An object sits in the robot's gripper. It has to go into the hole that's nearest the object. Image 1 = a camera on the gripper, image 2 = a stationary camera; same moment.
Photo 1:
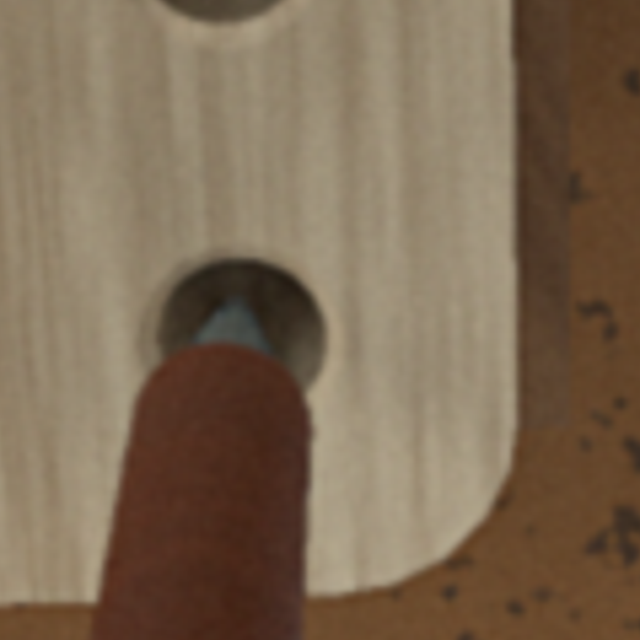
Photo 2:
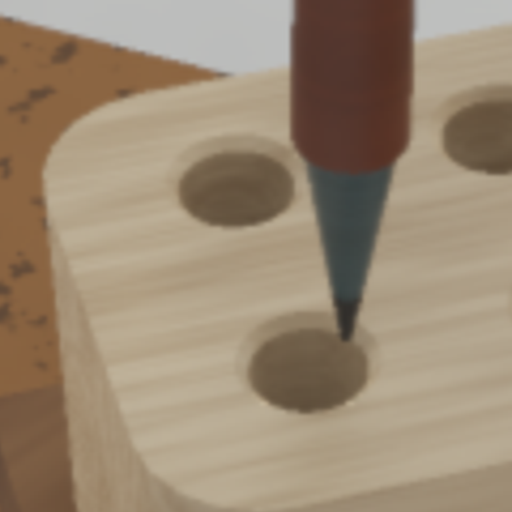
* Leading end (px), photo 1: [237, 302]
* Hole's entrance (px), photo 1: [241, 345]
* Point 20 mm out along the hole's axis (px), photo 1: [230, 464]
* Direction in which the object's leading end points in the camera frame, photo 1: [0.00, -0.48, 0.88]
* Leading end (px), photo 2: [346, 337]
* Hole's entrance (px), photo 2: [308, 361]
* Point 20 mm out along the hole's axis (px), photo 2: [300, 200]
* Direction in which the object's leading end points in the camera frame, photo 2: [-0.10, 0.73, 0.68]
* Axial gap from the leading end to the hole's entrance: 2.0 mm
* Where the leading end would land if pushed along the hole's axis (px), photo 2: [346, 353]
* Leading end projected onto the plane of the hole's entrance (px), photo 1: [238, 291]
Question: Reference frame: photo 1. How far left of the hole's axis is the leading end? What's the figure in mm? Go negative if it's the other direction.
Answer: +0.6
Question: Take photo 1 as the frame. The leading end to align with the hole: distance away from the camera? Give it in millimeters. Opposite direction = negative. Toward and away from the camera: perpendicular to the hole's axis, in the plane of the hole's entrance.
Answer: +3.6
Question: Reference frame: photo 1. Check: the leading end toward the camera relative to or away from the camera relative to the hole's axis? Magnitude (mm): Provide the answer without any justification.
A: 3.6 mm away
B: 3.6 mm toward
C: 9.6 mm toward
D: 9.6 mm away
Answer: B
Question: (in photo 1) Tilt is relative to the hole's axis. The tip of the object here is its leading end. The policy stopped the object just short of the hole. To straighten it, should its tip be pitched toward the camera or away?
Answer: Its tip should be pitched toward the camera.
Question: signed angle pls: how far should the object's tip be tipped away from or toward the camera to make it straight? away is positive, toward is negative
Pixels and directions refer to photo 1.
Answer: -3°
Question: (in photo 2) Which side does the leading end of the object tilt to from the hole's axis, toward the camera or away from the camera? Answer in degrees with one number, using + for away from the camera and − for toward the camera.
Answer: -1
